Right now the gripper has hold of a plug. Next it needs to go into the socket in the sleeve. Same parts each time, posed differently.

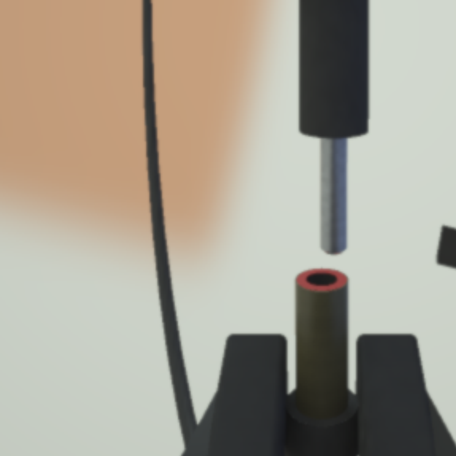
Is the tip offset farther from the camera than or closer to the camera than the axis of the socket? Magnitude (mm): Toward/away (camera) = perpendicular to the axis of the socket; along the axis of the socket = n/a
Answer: Closer, 0.3 mm
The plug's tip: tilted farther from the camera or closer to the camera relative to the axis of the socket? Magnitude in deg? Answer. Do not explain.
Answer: 0°
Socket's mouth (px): (321, 279)

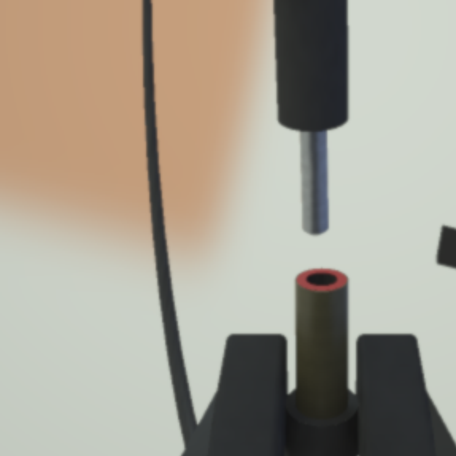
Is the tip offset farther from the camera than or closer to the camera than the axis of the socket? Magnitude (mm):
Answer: Farther, 0.8 mm
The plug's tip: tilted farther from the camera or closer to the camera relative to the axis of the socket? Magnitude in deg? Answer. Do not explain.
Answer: Farther, 11°
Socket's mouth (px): (321, 279)
